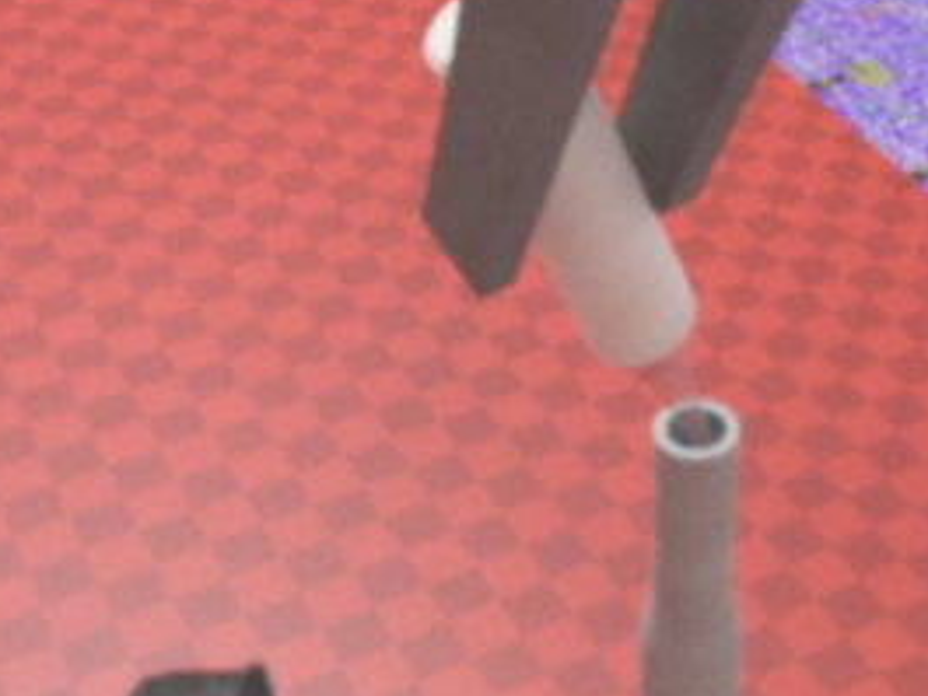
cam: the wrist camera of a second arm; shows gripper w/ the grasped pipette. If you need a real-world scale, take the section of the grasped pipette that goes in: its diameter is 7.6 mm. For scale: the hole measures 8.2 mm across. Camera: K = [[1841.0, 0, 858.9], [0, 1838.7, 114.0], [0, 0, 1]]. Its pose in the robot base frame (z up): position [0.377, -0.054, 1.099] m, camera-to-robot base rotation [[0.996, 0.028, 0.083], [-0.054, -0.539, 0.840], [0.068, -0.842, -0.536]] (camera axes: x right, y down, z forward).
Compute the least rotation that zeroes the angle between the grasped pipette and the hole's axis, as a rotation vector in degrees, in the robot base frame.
[-14, 17, 0]
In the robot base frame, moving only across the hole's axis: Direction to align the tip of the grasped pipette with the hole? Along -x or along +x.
-x
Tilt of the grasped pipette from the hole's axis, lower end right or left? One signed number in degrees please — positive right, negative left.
+17
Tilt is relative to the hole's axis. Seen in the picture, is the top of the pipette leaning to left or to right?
left
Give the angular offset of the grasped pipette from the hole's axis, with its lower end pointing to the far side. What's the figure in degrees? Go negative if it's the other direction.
+14
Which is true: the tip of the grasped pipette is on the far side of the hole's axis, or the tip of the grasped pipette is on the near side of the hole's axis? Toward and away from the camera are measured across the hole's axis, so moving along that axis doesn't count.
near side
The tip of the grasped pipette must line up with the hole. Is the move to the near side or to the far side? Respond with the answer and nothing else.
far side
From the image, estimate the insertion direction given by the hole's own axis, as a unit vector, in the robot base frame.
[0.00, 0.00, -1.00]
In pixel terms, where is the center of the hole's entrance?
(696, 428)
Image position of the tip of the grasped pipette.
(705, 445)
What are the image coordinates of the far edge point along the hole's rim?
(697, 407)
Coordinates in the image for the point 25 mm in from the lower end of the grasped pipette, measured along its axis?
(647, 332)
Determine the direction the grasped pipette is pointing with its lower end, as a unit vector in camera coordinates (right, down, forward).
[0.22, 0.67, 0.71]
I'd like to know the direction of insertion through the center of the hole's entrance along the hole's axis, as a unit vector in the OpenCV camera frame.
[-0.07, 0.84, 0.54]
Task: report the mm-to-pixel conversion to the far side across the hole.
5.2
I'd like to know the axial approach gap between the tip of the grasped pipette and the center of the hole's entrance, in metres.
0.0013
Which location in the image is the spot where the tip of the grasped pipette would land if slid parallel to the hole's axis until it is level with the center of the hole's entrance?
(705, 453)
